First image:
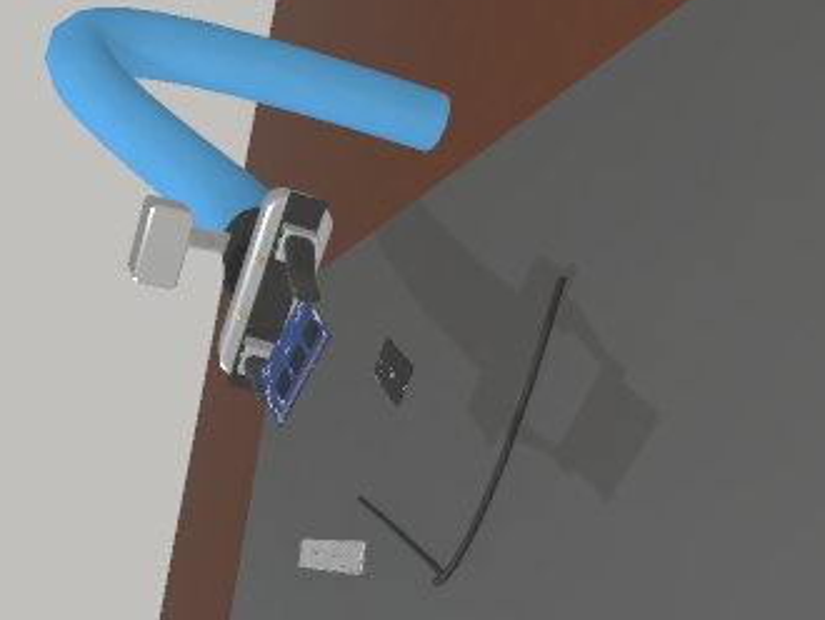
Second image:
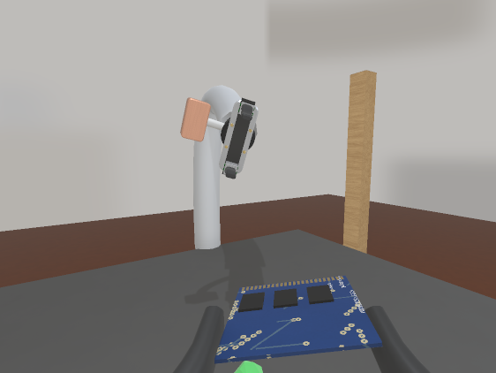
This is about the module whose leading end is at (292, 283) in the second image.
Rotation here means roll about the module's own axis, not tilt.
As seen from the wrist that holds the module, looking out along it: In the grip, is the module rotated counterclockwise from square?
Yes
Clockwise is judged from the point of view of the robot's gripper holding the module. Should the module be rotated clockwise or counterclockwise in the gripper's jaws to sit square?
Clockwise
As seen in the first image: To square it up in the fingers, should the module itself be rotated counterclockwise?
Yes
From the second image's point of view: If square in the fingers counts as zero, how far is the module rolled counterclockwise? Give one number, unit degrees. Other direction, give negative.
8
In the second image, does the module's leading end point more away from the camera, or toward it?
Away
